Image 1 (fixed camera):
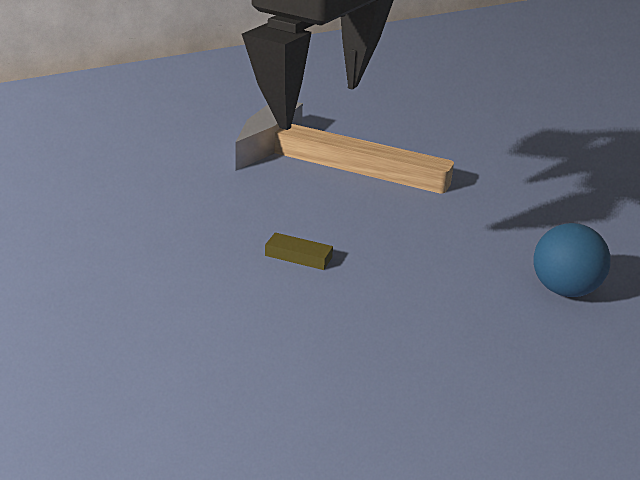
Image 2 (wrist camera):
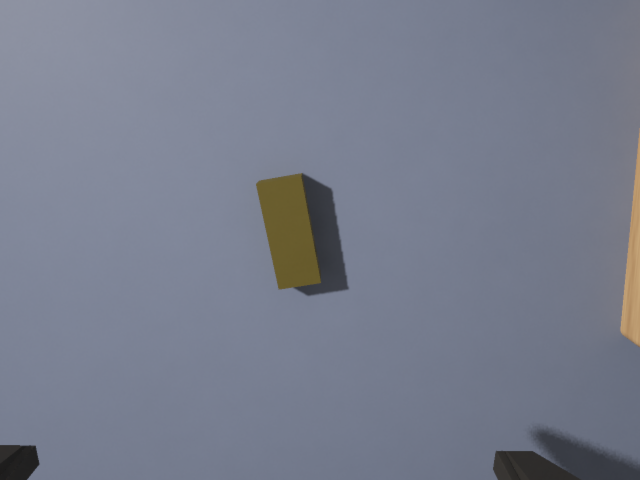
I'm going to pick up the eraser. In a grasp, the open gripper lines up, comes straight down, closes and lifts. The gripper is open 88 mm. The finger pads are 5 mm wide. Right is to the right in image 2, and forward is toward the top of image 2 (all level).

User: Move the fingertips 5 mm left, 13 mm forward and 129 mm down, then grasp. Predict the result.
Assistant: It's held firmly, and lifts cleanly.

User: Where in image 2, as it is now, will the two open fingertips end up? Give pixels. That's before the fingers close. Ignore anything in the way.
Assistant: [194, 226] and [380, 228]

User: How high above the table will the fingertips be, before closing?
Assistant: 3 mm
